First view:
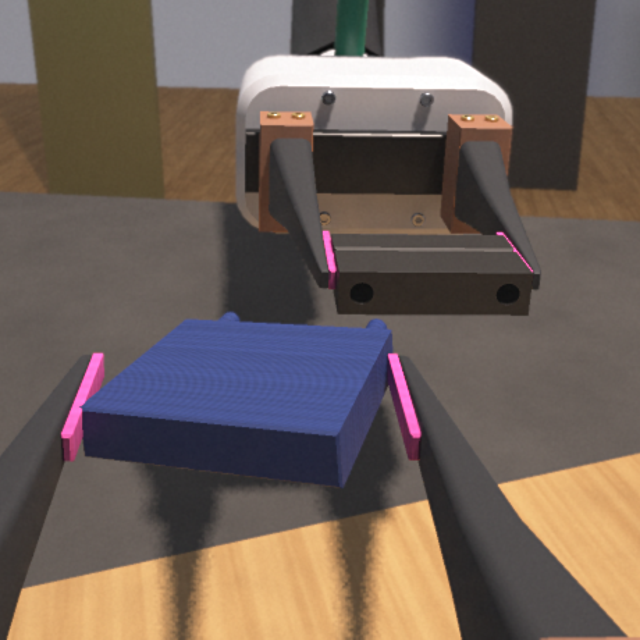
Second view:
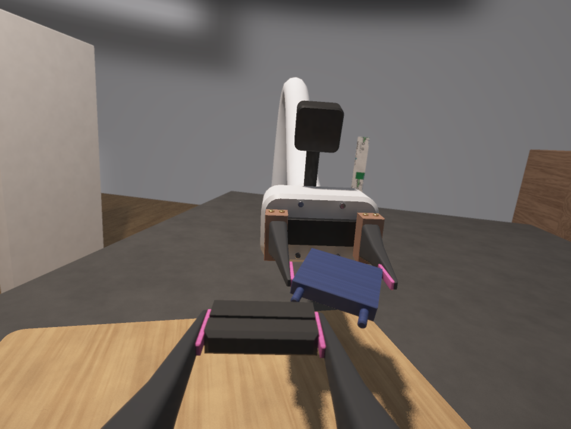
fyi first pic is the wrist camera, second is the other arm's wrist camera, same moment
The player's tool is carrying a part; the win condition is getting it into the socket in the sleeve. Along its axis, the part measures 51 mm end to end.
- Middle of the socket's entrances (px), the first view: (435, 294)
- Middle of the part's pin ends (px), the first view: (302, 323)
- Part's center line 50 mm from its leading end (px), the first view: (205, 442)
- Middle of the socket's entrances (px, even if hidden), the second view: (263, 311)
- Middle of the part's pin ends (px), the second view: (327, 313)
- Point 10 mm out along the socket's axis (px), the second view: (264, 300)
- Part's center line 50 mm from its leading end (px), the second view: (344, 264)
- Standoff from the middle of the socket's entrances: 6.4 mm
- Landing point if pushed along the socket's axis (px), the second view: (329, 321)
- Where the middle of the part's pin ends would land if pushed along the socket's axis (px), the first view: (301, 309)

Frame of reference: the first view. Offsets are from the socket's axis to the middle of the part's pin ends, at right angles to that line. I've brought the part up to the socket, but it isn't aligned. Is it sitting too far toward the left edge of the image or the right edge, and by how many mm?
The left edge, 30.1 mm

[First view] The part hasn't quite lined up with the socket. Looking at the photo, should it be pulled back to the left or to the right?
It should be pulled back to the right.

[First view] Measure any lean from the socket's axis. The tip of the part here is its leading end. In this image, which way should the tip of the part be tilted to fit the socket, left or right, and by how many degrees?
Left, 18 degrees

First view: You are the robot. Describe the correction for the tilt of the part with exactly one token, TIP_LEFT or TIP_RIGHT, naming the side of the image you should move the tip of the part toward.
TIP_LEFT

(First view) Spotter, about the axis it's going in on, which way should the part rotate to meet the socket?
Clockwise

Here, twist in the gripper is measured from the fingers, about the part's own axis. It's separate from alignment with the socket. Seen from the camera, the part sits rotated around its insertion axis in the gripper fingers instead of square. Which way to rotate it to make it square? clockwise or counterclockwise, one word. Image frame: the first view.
clockwise

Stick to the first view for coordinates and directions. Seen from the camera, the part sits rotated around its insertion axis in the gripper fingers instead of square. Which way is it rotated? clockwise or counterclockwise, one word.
counterclockwise

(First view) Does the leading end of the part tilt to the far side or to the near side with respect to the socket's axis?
Far side

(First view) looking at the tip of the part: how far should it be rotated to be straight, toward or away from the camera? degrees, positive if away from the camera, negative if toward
-12°

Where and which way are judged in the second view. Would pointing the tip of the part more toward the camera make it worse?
No

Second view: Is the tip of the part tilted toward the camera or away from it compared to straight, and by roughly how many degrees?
Away from the camera, 3°

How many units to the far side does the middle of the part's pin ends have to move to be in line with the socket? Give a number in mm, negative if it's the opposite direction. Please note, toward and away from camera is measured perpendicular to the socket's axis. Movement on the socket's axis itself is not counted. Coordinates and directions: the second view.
-8.6

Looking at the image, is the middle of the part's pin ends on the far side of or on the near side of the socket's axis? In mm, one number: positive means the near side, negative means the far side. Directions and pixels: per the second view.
-8.6

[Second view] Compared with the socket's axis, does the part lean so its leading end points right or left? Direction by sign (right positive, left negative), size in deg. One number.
-21

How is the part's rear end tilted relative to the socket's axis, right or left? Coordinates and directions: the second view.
Right
